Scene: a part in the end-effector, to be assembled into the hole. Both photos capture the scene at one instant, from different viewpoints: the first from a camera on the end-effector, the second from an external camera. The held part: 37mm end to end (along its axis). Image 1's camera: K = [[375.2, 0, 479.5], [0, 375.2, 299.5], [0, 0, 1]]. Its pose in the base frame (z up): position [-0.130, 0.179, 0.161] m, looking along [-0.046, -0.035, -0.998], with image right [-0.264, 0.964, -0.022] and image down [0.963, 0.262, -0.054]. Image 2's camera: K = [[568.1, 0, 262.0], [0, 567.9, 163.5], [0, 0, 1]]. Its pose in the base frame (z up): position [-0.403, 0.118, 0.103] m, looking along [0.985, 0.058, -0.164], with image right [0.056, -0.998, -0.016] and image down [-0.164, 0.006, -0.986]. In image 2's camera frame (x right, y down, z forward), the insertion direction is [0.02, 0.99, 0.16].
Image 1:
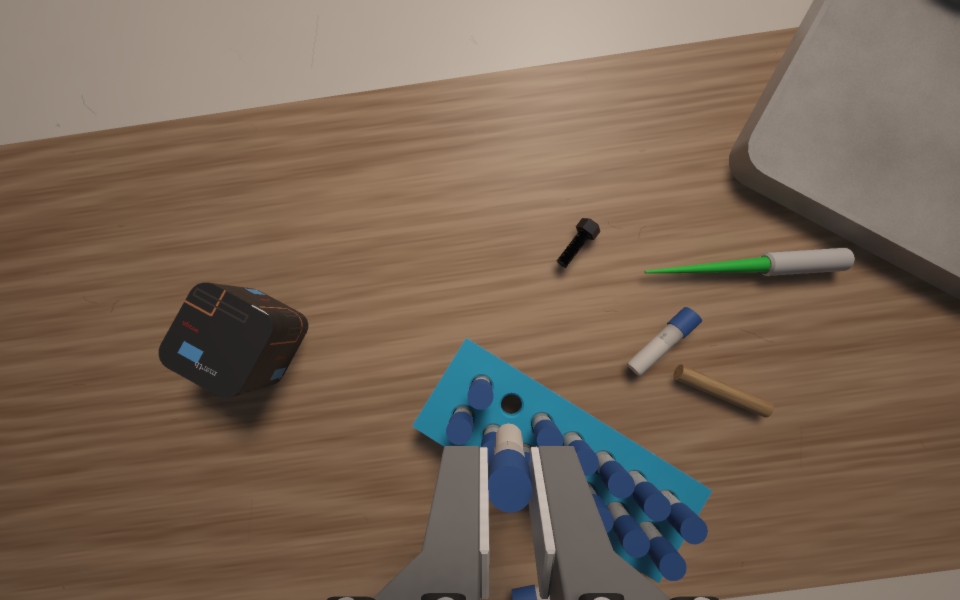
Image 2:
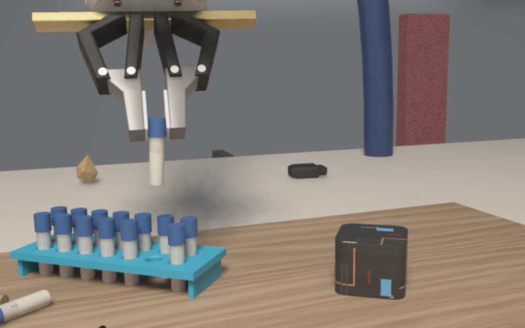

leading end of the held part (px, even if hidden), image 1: (508, 435)
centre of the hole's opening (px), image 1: (511, 405)
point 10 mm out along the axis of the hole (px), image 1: (513, 411)
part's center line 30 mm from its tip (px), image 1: (509, 475)
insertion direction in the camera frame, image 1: [0.02, 0.05, 1.00]
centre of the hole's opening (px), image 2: (153, 258)
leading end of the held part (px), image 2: (156, 184)
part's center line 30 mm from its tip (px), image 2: (156, 130)
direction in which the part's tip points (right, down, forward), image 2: [-0.04, 0.99, 0.15]
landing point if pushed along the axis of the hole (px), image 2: (160, 258)
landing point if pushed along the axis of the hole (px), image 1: (503, 405)
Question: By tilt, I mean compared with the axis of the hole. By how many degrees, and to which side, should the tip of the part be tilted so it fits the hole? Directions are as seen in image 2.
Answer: 3.0° to the right
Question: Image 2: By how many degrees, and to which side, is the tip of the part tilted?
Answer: 3.0° to the left
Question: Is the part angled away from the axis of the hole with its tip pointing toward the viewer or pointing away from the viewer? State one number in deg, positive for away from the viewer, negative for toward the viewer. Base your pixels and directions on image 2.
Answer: -0.1
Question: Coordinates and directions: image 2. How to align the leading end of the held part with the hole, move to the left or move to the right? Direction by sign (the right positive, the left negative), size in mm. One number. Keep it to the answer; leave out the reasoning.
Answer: -3.5
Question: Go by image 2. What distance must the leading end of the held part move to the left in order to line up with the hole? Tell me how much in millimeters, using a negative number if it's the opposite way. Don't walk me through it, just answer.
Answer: 3.5
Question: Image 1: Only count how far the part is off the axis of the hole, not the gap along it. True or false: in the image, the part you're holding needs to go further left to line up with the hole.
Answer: False
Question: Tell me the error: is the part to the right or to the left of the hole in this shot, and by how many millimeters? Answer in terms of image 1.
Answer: To the left, 3.5 millimeters
